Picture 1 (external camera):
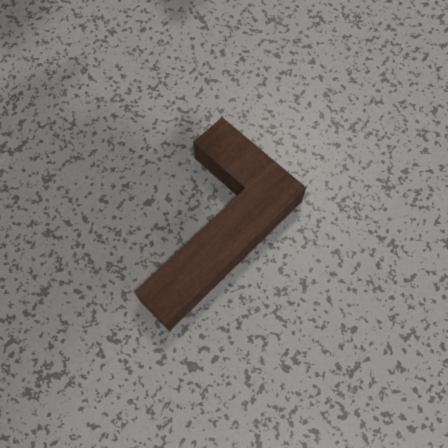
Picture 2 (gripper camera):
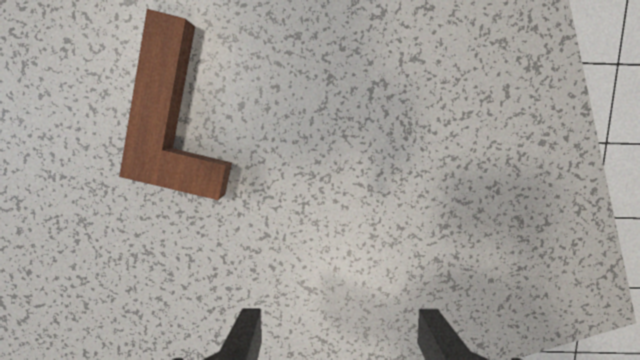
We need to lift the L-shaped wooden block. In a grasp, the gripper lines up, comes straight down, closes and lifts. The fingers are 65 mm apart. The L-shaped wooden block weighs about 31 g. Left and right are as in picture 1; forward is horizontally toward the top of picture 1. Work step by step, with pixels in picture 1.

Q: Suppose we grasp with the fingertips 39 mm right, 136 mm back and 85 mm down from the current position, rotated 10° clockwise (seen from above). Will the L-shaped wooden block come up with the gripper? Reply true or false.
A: Open fingertips: [173, 208] and [271, 288]
Their height above the table: 6 mm
Way in: clear.
The fingers overlap it by 11 mm from their tips.
Width at the pads: 21 mm
Once gripped, the pads press on it head-on.
Weight: about 31 g
Center of mass: [226, 218], 15 mm horizontally from the middle of where it's gripped
The pads can hold that.
Answer: true
